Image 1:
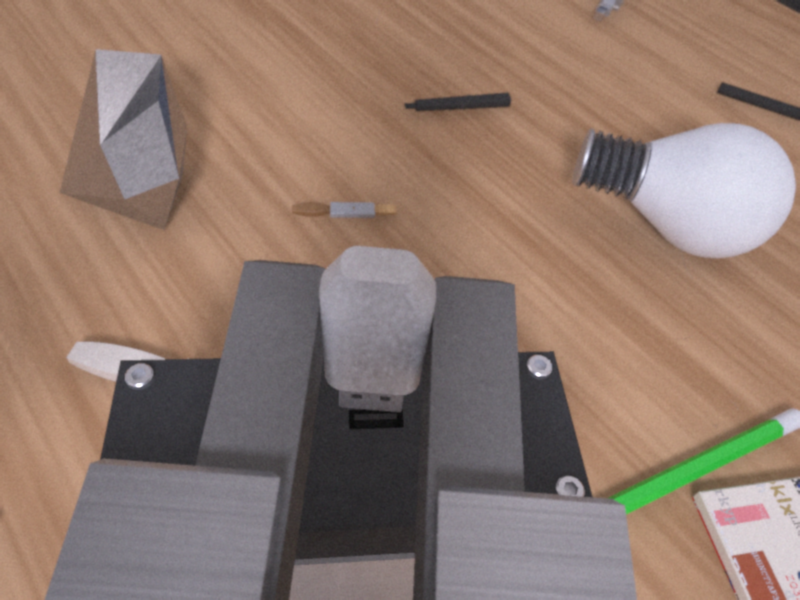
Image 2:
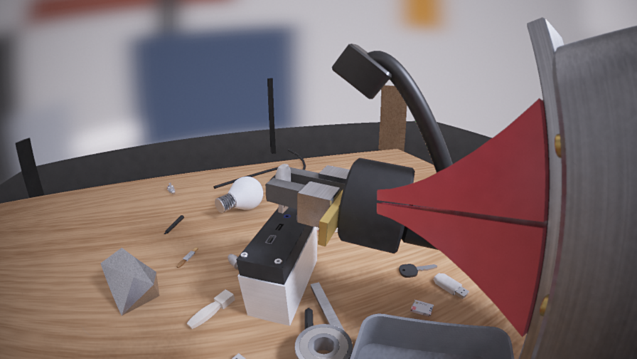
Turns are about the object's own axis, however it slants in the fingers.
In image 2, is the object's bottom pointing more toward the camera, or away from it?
Away
